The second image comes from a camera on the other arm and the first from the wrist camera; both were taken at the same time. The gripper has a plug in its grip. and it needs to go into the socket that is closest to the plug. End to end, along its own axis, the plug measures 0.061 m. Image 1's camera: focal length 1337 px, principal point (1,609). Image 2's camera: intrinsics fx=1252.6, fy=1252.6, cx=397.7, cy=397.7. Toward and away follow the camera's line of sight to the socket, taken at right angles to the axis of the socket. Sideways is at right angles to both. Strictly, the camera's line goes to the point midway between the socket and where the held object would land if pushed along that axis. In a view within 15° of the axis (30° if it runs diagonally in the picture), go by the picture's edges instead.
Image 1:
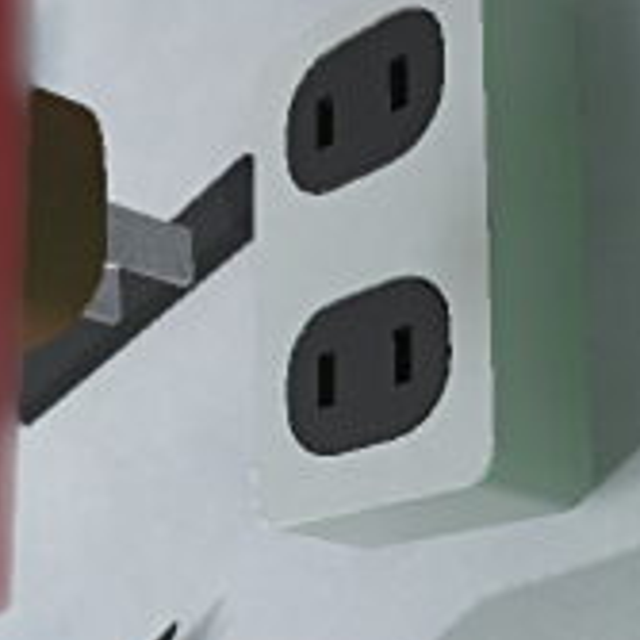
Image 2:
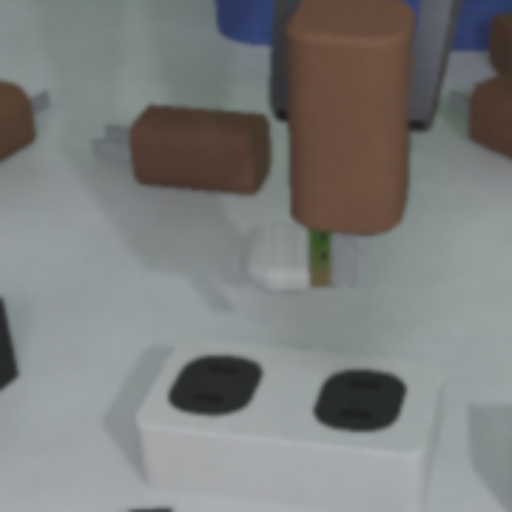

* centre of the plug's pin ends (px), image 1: (153,279)
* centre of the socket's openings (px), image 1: (363,367)
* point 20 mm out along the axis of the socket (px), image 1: (255,331)
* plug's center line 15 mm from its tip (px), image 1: (49,247)
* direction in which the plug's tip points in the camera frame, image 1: [0.82, 0.10, 0.56]
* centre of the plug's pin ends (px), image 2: (349,271)
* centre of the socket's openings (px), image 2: (360,399)
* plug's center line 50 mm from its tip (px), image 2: (351,67)
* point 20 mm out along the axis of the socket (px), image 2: (359,332)
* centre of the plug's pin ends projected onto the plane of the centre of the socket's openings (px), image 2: (352,398)
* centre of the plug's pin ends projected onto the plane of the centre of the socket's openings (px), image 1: (364,351)
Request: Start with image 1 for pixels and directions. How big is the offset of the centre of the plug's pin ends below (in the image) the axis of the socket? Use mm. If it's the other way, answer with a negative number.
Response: -1.9
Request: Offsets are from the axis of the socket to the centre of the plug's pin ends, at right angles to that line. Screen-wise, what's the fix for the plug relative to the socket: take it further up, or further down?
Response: Take it further down on the screen.
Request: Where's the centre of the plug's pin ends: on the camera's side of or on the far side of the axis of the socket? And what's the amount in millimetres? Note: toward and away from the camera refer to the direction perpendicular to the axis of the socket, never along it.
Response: far side, 1.0 mm
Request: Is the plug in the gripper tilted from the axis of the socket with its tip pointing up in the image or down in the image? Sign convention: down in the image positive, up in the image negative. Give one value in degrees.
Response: -1
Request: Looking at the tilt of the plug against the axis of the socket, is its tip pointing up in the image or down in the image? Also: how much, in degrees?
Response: up, 1 degree
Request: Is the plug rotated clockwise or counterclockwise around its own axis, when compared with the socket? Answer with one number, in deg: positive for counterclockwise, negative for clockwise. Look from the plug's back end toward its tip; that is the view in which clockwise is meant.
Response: +2
